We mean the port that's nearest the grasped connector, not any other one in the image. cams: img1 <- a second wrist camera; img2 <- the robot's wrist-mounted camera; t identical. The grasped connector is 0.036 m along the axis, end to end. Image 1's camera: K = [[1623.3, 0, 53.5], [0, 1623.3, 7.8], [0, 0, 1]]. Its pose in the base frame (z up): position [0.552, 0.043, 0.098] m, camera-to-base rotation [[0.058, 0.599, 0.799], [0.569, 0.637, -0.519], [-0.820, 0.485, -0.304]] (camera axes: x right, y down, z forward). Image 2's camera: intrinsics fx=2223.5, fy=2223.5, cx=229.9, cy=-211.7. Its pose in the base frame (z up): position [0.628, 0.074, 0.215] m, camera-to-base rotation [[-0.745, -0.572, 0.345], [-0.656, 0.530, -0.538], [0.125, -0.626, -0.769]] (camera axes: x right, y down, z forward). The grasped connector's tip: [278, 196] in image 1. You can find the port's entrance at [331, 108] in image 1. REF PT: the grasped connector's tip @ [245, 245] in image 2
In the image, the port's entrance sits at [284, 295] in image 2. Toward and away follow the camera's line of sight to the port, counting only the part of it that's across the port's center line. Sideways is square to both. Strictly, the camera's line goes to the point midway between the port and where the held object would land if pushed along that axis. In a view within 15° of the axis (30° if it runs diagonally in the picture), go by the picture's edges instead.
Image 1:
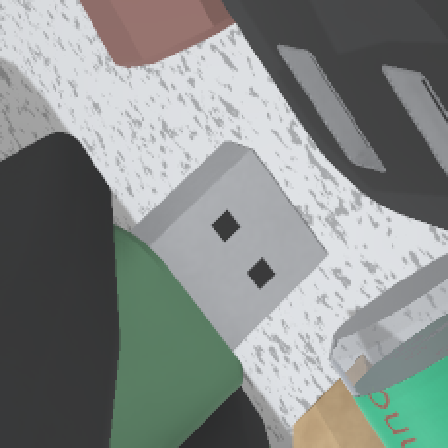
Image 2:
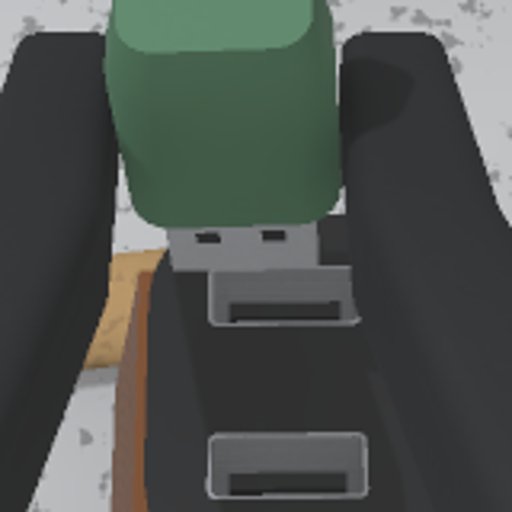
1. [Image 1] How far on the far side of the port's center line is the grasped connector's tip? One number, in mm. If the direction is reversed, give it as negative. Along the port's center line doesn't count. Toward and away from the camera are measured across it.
2
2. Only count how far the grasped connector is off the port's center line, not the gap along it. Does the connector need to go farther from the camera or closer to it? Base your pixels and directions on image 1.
Closer to the camera, by 2 mm.
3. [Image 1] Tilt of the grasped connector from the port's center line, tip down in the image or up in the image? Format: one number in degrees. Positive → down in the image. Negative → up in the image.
-2
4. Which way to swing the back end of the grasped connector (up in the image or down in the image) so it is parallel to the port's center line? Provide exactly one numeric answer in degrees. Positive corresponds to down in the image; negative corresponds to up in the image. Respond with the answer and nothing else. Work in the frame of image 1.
-2
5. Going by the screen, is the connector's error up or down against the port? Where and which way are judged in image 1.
The error is down on the screen.
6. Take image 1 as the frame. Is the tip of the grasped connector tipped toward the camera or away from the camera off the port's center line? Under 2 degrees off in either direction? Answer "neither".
neither
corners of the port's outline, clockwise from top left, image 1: [278, 46], [309, 53], [384, 170], [351, 160]
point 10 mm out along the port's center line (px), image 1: [244, 186]
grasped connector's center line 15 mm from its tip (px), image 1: [148, 323]
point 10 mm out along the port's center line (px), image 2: [283, 239]
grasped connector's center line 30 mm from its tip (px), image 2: [219, 48]
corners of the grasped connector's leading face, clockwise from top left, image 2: [173, 223], [317, 218], [318, 267], [172, 272]
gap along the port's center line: 8 mm
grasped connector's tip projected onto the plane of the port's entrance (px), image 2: [247, 288]
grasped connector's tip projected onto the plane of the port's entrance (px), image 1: [345, 136]
